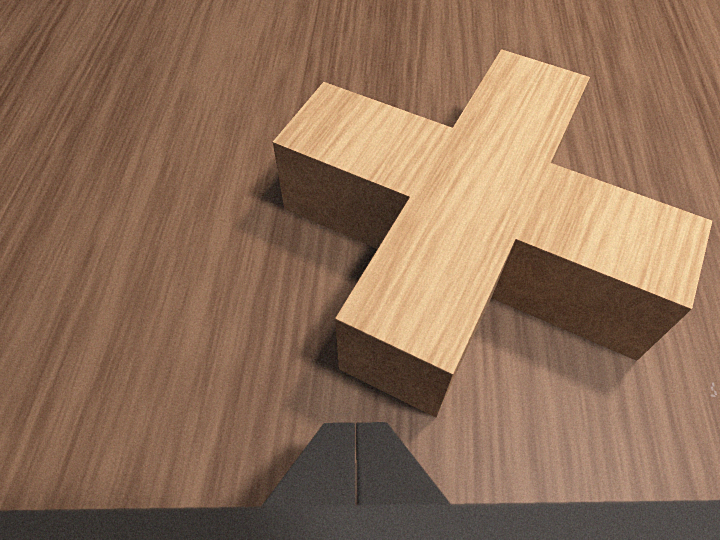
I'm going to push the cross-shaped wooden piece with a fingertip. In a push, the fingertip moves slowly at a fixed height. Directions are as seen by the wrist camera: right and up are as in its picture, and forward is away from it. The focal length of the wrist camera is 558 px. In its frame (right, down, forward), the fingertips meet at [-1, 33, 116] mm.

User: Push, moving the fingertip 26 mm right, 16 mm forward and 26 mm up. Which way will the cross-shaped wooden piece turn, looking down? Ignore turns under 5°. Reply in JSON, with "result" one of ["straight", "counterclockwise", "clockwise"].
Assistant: {"result": "counterclockwise"}
